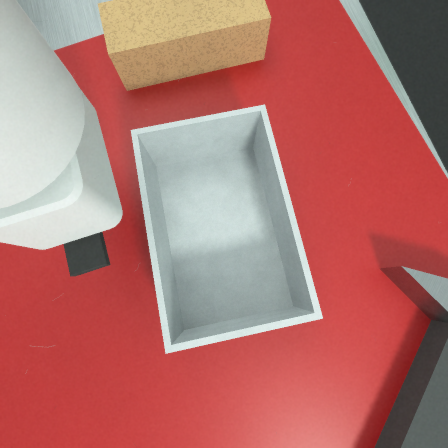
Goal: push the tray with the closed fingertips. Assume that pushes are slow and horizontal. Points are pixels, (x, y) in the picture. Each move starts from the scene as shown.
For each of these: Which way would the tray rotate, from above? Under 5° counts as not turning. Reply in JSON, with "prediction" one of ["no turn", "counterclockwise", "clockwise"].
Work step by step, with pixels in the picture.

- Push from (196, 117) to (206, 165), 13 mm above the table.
Center of mass: (220, 228)
The line of the push goes through the center of mass.
That leaves almost no lever to turn it.
Answer: {"prediction": "no turn"}

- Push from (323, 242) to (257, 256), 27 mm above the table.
Center of mass: (220, 228)
Looking along the push, its line passes 27 mm left of the center of mass.
Pushing on the left turns it clockwise.
Answer: {"prediction": "clockwise"}

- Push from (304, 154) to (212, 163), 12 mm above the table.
Center of mass: (220, 228)
Looking along the push, its line passes 57 mm right of the center of mass.
Pushing on the right turns it counterclockwise.
Answer: {"prediction": "counterclockwise"}

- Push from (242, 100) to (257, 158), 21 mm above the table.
Center of mass: (220, 228)
Looking along the push, its line passes 40 mm left of the center of mass.
Pushing on the left turns it clockwise.
Answer: {"prediction": "clockwise"}

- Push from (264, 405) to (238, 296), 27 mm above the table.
Center of mass: (220, 228)
The line of the push goes through the center of mass.
That leaves almost no lever to turn it.
Answer: {"prediction": "no turn"}
